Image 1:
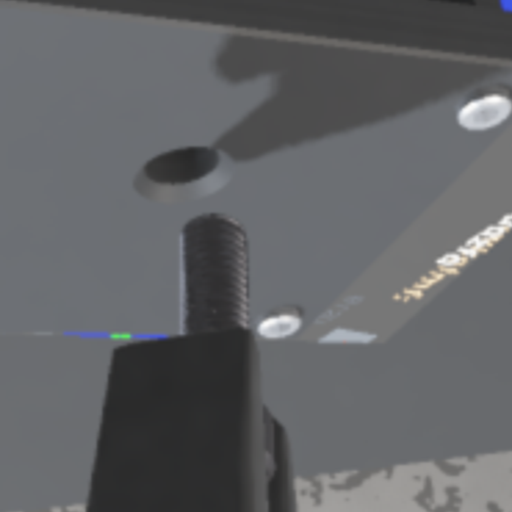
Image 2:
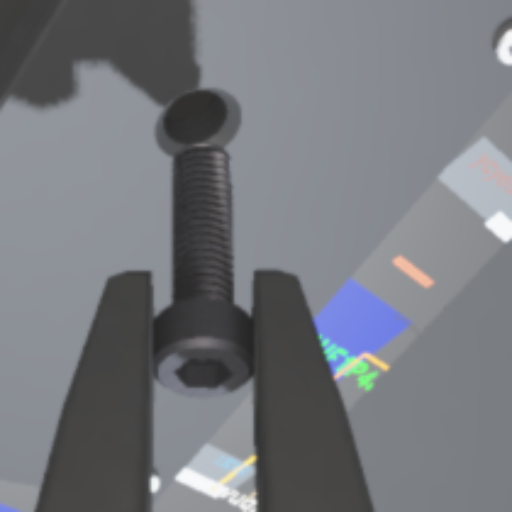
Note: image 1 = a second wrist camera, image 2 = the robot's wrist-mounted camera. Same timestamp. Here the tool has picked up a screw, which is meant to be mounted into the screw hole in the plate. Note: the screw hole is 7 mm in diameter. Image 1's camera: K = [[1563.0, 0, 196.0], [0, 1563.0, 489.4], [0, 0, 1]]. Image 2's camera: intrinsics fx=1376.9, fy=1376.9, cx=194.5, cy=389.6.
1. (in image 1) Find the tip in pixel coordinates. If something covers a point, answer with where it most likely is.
(213, 235)
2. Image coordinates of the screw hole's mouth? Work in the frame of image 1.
(184, 175)
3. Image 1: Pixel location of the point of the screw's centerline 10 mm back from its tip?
(214, 324)
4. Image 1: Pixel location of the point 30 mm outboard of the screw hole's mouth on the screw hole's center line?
(245, 484)
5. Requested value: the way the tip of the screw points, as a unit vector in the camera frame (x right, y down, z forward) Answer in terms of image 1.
[0.00, -0.84, 0.55]
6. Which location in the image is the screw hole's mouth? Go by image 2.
(198, 125)
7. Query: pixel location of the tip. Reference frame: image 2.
(202, 161)
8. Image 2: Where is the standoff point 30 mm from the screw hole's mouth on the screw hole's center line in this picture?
(290, 330)
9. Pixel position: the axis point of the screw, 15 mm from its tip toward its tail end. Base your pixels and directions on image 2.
(202, 281)
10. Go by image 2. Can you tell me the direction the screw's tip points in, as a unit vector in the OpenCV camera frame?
[0.00, -0.84, 0.55]
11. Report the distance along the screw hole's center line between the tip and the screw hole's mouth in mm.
7 mm
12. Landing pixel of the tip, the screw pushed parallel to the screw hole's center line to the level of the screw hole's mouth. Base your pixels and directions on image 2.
(181, 115)
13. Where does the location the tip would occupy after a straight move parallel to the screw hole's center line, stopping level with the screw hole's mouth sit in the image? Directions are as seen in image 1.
(198, 161)
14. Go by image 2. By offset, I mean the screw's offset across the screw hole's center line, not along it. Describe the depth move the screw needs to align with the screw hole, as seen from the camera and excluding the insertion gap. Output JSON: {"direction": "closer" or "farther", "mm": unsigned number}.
{"direction": "farther", "mm": 2}
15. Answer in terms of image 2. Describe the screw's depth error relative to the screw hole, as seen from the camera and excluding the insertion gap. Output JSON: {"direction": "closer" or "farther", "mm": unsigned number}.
{"direction": "closer", "mm": 2}
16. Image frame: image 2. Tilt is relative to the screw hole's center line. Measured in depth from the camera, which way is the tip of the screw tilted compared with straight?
Toward the camera
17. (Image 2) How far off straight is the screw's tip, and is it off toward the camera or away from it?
1.6°, toward the camera
